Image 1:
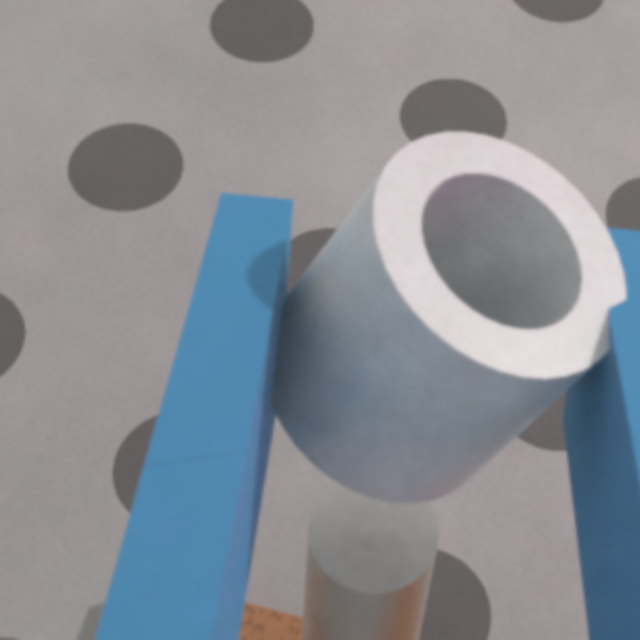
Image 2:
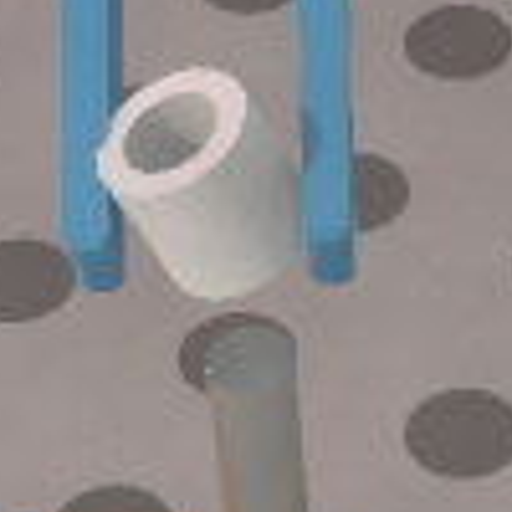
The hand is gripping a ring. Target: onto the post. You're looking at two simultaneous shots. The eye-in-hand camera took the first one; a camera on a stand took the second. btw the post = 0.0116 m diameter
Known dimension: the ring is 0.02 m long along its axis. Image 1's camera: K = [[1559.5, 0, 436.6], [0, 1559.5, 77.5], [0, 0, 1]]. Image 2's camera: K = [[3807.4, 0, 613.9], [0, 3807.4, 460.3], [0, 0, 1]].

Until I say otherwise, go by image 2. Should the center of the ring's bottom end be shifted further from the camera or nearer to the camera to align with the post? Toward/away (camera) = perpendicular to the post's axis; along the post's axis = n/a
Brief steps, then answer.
Image 2: bottom at x=243, y=236, post at x=249, y=359
Image 1: bottom at x=380, y=383, post at x=373, y=530
Let g be the gap along the axis, d the offset away from image 2's camera, and s the offset to the right in image 2
s ≈ 0.9 mm
In image 2 it looks 15.3 mm out along the axis: 0.68 g + 0.73 d = 15.3
In image 1 it looks 11.0 mm out along the axis: 0.45 g - 0.88 d - 0.13 s = 11.0
Solving: g = 23.3 mm, d = -0.7 mm
So: Further

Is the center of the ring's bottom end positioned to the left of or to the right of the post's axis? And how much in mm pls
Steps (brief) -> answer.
Bottom at x=243, y=236, post at x=249, y=359
Gap along the axis ≈ 23.3 mm
Pushed straight on, it lands at x=257, y=363
Its miss has a component of 6.8 px to the right
Scale that way ≈ 7.78 px/mm
Offset = 6.8 / 7.78 = 0.9 mm
So: Right, 0.9 mm
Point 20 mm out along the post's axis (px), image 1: x=389, y=414
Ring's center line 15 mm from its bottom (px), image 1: x=470, y=285
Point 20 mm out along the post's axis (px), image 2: x=238, y=251
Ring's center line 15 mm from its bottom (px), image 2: x=189, y=158
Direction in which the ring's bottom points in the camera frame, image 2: [0.37, 0.59, 0.72]
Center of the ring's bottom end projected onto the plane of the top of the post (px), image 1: x=363, y=522
